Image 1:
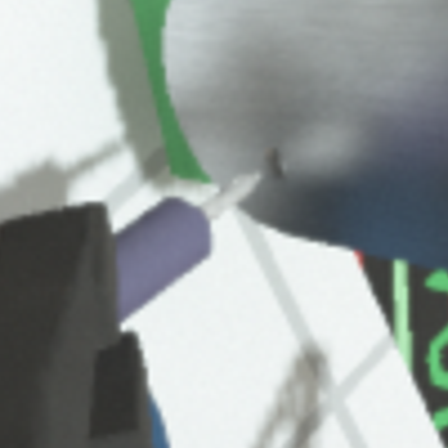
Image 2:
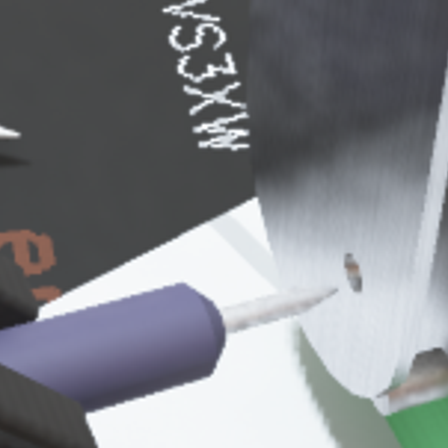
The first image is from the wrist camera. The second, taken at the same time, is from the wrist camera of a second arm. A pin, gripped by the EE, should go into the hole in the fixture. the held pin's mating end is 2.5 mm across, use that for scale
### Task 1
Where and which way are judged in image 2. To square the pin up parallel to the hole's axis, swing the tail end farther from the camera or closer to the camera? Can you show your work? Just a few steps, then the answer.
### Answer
If it were straight, the pin would be seen about 71° from end-on
It's seen about 64° from end-on
Its tail end leans 71 - 64 = 7° closer to the camera, so its tip points farther from the camera
Answer: farther
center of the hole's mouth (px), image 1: (275, 162)
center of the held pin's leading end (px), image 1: (261, 172)
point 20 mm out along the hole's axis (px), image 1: (155, 223)
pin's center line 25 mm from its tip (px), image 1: (127, 270)
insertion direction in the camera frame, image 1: [0.79, -0.35, 0.50]
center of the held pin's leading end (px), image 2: (337, 289)
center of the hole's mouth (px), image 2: (353, 274)
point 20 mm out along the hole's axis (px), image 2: (149, 330)
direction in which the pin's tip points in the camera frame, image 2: [0.86, -0.26, 0.45]
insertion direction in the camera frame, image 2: [0.91, -0.27, 0.32]
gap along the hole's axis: 1.9 mm
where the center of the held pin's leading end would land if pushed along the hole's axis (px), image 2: (355, 284)
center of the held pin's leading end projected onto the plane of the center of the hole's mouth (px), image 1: (272, 167)
